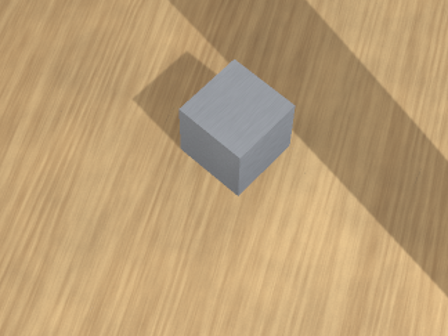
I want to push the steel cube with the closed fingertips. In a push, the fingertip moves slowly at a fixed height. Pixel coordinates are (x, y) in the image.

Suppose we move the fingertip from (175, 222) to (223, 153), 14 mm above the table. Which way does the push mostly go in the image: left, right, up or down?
up

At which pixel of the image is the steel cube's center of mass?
(236, 128)

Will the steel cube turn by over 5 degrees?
No
